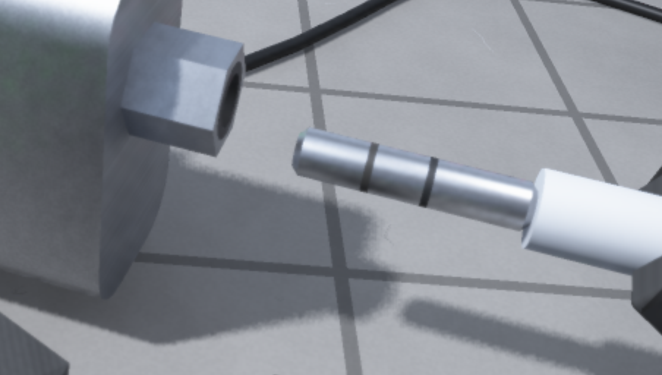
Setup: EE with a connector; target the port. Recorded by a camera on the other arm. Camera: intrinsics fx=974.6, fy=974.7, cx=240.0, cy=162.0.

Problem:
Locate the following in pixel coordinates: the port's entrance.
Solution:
(229, 100)
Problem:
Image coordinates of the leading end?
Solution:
(296, 149)
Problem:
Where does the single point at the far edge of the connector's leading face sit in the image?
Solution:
(298, 149)
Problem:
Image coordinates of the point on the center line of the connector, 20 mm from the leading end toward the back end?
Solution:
(452, 188)
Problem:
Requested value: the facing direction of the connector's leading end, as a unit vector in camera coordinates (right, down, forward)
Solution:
[-0.96, -0.24, 0.15]
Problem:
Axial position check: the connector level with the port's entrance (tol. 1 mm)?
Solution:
no
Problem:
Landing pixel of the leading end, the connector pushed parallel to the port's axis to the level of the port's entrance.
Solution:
(226, 131)
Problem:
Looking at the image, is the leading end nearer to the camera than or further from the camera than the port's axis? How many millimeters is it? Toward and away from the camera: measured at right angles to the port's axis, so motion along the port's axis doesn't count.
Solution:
3.0 mm further
